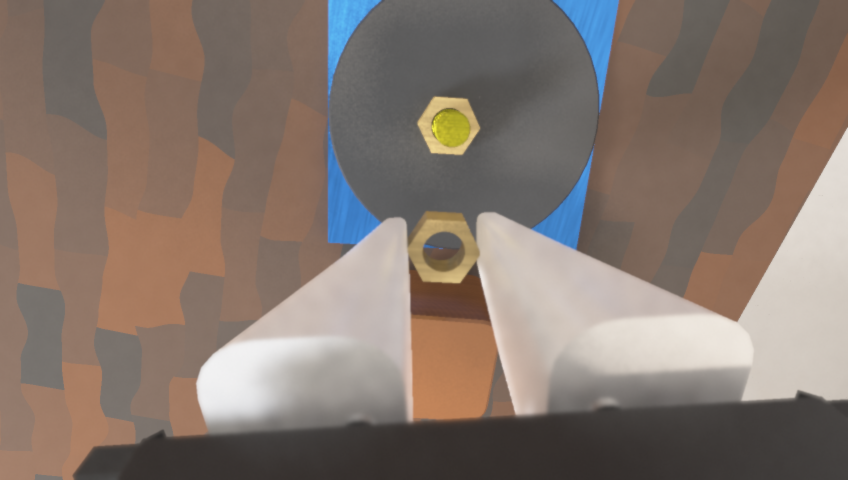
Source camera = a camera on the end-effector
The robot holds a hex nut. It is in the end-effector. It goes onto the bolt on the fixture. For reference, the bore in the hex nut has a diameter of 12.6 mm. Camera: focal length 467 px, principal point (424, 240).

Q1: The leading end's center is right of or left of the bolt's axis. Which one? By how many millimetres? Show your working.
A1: Leading end at (441, 241), bolt at (452, 129)
Gap along the axis ≈ 14.4 mm
Pushed straight on, it lands at (438, 228)
Its miss has a component of 12.7 px left
Scale that way ≈ 2.99 px/mm
Offset = 12.7 / 2.99 = 4.2 mm
Final answer: Left, 4.2 mm
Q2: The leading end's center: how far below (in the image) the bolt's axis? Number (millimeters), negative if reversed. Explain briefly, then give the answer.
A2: Leading end at (441, 241), bolt at (452, 129)
Gap along the axis ≈ 14.4 mm
Pushed straight on, it lands at (438, 228)
Its miss has a component of 99.0 px down in the image
Scale that way ≈ 2.97 px/mm
Offset = 99.0 / 2.97 = 33.3 mm
Final answer: 33.3
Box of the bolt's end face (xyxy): [435, 111, 470, 147]
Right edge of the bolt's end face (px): (470, 129)
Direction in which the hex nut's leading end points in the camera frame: [-0.03, -0.30, 0.95]
